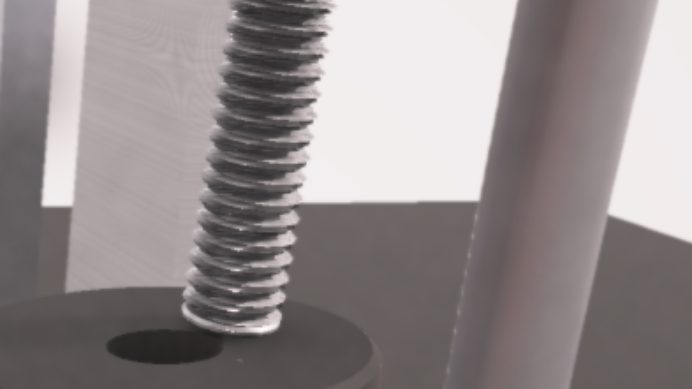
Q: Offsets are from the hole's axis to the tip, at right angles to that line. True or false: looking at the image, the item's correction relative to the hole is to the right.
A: False
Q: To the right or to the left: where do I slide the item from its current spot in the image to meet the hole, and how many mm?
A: To the left, 6.1 mm
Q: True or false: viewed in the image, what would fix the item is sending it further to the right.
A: False
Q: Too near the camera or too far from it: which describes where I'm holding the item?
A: Too far from it.
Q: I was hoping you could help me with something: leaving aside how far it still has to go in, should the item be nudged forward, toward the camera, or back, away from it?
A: forward
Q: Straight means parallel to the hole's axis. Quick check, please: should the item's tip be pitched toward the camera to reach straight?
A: Yes
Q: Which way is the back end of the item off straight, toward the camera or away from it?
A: Toward the camera, by 3.4°.
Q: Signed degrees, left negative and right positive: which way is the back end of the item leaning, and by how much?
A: +7.5°
